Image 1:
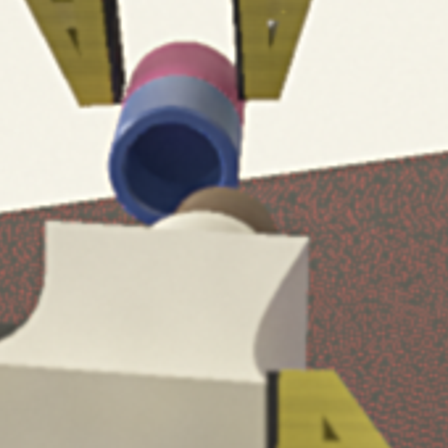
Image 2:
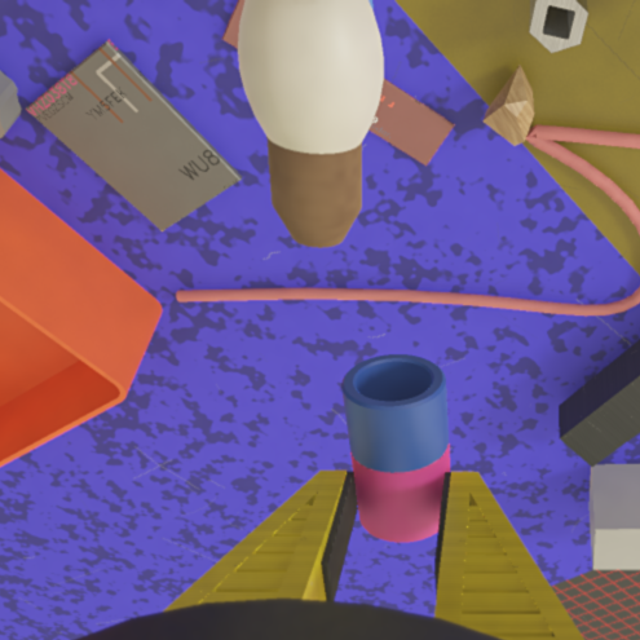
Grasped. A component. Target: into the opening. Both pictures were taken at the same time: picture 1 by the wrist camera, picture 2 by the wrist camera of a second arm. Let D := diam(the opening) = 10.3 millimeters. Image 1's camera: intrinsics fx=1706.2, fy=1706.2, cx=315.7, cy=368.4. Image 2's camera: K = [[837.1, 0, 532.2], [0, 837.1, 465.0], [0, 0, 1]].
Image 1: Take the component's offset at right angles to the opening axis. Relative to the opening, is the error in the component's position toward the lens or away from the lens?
Toward the lens
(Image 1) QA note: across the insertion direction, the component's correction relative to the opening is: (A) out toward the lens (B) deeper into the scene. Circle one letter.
B
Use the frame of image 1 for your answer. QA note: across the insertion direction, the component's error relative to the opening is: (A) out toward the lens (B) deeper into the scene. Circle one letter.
A
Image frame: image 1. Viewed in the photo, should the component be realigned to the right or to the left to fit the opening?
Left
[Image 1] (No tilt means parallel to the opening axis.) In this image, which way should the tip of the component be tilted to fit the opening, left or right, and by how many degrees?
Left, 7 degrees
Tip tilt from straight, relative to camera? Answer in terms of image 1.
2° away from the camera.
